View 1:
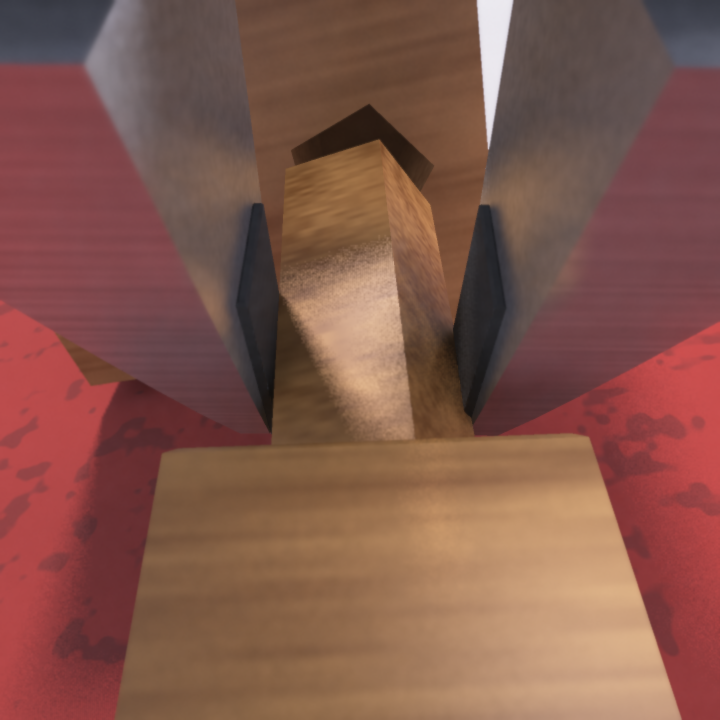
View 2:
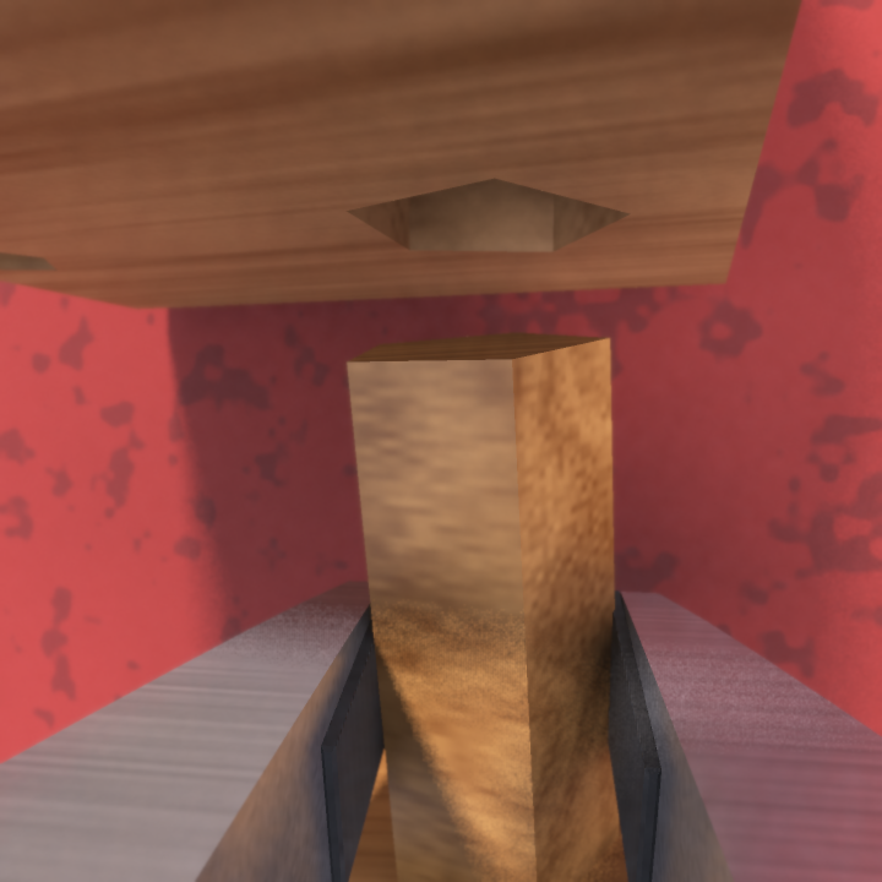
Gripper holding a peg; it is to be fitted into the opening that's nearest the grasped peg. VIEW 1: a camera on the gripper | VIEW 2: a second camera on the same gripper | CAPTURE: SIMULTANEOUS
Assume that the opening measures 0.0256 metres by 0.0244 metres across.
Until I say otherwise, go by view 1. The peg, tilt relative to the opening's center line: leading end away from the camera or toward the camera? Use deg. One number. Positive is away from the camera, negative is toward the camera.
-12

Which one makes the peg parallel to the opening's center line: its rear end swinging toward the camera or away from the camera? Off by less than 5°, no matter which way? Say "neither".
toward
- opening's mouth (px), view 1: (360, 180)
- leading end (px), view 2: (472, 345)

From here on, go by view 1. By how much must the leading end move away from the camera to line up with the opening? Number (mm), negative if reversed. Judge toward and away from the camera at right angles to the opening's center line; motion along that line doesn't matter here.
0.3
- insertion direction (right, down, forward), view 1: [0.01, -0.64, 0.77]
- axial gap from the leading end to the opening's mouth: 11.6 mm
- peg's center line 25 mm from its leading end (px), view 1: (360, 318)
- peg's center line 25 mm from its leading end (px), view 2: (486, 587)

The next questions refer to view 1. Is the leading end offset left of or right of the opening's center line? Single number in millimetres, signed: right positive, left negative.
-1.1

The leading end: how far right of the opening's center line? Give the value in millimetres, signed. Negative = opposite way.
-1.1
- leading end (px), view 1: (352, 207)
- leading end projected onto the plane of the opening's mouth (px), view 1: (354, 178)
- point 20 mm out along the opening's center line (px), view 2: (482, 433)
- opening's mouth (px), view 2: (486, 224)
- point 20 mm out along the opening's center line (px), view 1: (359, 233)

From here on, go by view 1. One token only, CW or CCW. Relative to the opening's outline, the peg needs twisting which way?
CCW
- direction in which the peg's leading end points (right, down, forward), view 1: [-0.05, -0.79, 0.62]
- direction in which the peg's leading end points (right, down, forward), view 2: [-0.07, -0.97, -0.22]
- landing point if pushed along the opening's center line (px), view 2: (474, 224)
